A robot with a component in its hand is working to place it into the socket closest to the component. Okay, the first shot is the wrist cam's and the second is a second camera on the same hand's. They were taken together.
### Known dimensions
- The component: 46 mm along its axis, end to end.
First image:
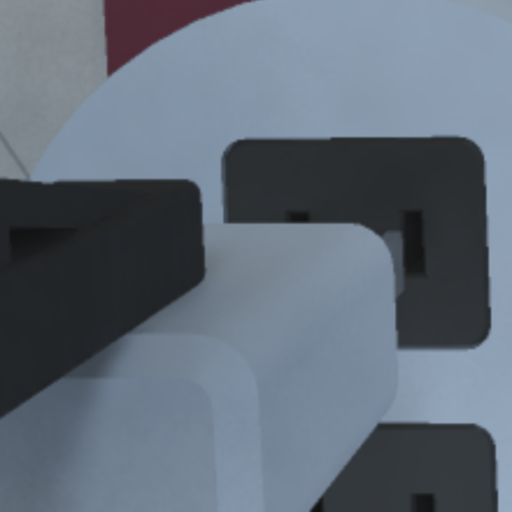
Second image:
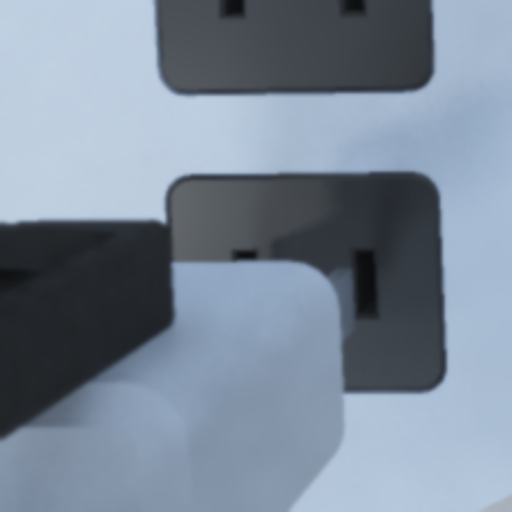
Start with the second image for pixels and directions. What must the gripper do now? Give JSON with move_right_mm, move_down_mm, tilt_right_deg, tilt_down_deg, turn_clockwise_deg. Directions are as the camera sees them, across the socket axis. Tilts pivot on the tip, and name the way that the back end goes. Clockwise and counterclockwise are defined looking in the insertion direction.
{"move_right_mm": 0.0, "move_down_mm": 0.1, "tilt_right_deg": 0, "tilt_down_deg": 0, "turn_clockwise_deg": 0}
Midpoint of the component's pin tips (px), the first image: (337,260)
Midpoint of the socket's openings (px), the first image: (355,244)
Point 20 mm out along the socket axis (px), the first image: (272,313)
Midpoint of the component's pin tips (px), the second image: (285,298)
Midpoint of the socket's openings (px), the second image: (305,284)
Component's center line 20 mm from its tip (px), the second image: (185,376)
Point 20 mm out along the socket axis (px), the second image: (213,354)
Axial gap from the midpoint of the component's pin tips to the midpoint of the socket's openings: 5 mm
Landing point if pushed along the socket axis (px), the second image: (305,283)
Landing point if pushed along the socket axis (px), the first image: (355,245)
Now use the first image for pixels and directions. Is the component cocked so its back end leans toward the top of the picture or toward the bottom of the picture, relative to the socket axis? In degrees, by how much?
0°
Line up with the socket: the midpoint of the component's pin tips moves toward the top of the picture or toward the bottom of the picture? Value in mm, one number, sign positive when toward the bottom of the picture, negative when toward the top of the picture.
0
